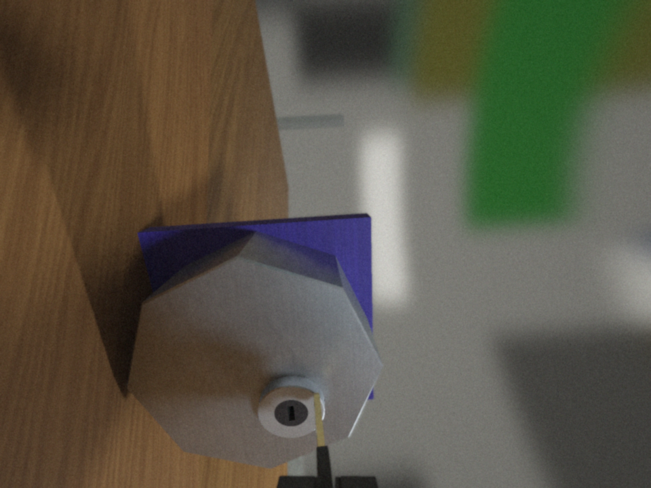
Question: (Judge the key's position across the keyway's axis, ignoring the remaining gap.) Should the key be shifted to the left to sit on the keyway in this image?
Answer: Yes
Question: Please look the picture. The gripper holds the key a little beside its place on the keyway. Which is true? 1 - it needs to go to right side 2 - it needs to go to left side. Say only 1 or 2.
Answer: 2
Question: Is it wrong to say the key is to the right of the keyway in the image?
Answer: No
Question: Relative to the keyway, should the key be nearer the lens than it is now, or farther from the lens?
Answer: Farther
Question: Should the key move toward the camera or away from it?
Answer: away
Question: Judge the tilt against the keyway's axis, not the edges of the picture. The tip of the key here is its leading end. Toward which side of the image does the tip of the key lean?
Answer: Left
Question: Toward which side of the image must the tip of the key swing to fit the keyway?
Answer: Right
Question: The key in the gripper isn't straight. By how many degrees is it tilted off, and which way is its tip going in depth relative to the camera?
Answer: 2°, tip toward the camera
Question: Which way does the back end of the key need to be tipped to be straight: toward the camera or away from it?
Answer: The back end needs to be tipped toward the camera.
